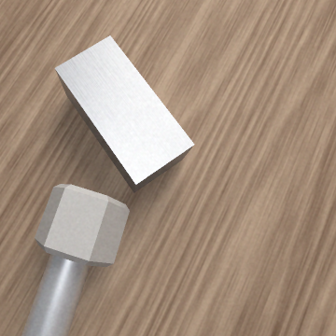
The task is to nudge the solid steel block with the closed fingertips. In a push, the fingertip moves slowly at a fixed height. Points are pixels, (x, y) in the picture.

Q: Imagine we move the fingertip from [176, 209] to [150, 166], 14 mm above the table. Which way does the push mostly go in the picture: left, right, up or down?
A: up

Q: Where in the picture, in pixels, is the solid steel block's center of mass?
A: [122, 117]

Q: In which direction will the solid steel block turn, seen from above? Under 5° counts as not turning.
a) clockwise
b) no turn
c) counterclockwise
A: b
